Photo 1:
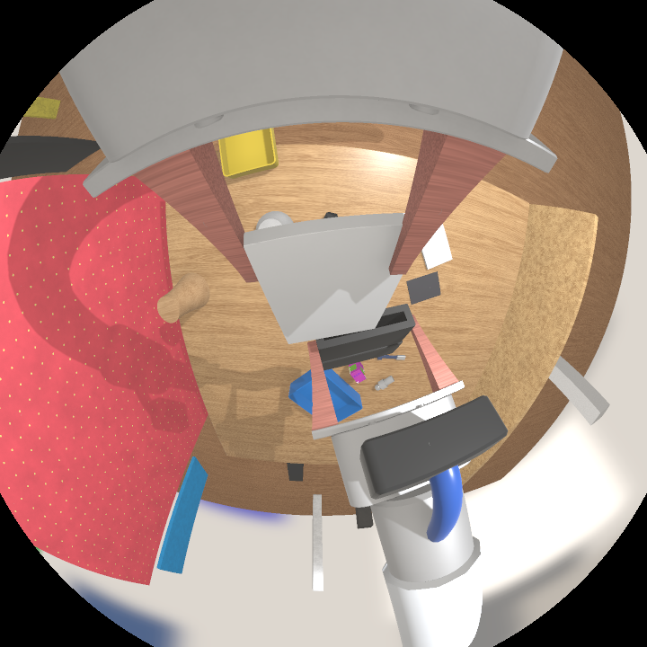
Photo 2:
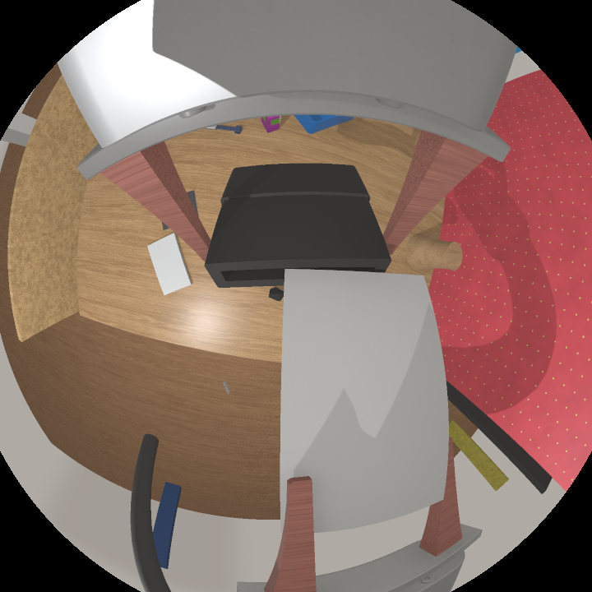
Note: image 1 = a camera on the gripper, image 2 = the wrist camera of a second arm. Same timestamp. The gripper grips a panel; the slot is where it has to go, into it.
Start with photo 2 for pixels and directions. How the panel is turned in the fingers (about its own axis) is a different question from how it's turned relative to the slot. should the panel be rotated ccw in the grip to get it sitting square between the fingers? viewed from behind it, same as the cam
no

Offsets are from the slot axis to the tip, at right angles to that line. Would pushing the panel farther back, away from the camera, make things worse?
Yes

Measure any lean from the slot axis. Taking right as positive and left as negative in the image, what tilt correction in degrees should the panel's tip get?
-2°

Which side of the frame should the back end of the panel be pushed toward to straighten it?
Right

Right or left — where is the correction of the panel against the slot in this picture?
Left

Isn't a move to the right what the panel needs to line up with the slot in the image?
No

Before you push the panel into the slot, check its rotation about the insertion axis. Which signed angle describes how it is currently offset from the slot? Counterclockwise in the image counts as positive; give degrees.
-2°

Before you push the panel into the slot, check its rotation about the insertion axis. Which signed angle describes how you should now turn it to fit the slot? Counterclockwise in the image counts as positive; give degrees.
+2°
